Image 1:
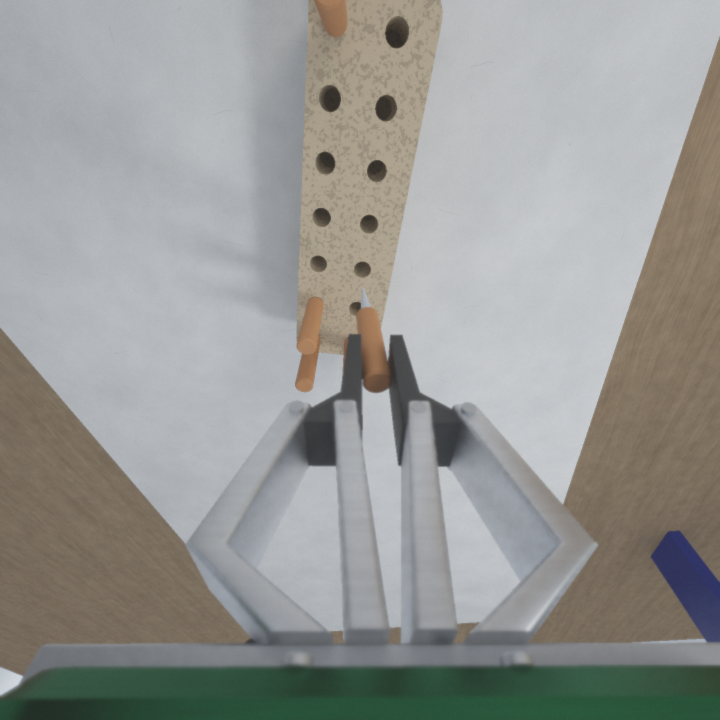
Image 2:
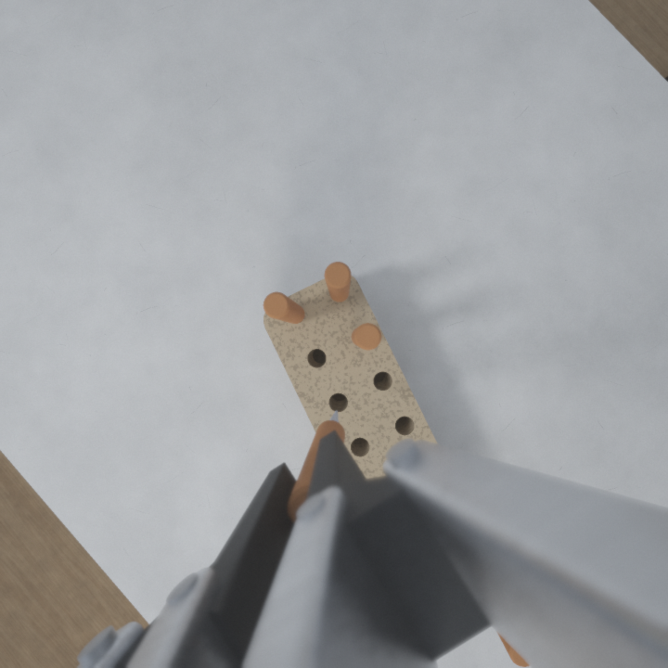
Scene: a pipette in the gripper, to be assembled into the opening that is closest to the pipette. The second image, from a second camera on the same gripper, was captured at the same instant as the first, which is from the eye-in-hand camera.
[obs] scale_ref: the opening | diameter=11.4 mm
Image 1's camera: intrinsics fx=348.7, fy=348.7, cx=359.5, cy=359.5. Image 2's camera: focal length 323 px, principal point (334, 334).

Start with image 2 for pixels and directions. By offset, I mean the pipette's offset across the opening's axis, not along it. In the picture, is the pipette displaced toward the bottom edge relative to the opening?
No
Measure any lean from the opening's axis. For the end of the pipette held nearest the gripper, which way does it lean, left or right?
left
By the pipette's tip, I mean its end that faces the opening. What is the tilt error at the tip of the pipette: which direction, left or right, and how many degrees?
Right, 2°
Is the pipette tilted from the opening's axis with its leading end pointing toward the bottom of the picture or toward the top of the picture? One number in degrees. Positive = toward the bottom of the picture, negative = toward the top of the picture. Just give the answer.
-2
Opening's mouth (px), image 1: (362, 269)
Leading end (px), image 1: (362, 288)
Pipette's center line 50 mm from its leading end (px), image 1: (369, 331)
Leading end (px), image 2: (336, 411)
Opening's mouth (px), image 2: (338, 402)
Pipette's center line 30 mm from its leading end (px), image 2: (331, 430)
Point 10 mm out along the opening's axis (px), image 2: (338, 406)
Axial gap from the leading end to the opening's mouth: 28.6 mm
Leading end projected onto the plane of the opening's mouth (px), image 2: (337, 400)
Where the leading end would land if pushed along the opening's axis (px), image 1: (362, 271)
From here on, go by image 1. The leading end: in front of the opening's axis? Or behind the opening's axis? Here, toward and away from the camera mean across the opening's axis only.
Behind
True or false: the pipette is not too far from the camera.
False
